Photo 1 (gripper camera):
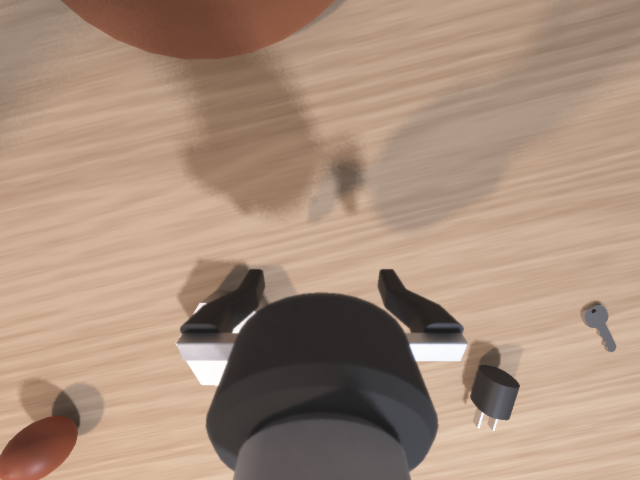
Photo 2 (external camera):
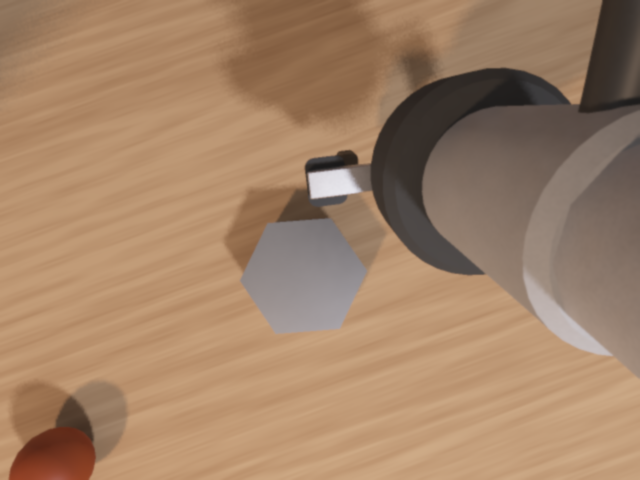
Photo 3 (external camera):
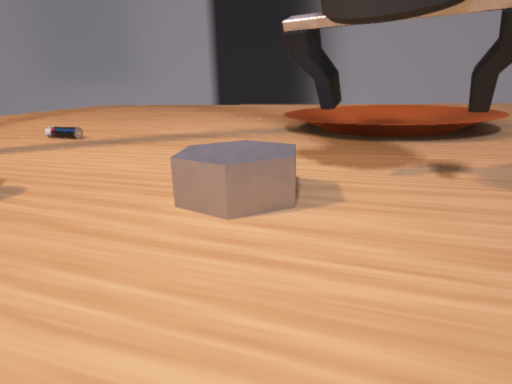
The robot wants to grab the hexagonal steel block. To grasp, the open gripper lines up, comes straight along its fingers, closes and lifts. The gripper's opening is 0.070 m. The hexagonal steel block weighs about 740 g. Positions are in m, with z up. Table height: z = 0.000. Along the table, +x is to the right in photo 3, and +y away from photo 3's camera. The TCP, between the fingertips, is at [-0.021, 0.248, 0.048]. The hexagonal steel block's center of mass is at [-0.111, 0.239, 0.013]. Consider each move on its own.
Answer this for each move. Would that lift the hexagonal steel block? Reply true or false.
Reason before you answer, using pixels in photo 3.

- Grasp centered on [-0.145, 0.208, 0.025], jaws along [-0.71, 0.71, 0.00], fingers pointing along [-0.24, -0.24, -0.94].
Open fingertips: [127, 159] and [208, 180]
Their height above the table: 0.025 m
Way in: clear.
Between the pads: nothing. They close 0.003 m to the side of it.
Answer: false

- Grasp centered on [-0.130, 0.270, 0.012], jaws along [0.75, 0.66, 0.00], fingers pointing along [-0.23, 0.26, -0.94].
Open fingertips: [161, 175] and [252, 157]
Their height above the table: 0.012 m
Way in: clear.
The fingers overlap it by 0.019 m from their tips.
They meet a corner or a slope.
That's too steep for friction to hold.
Answer: false
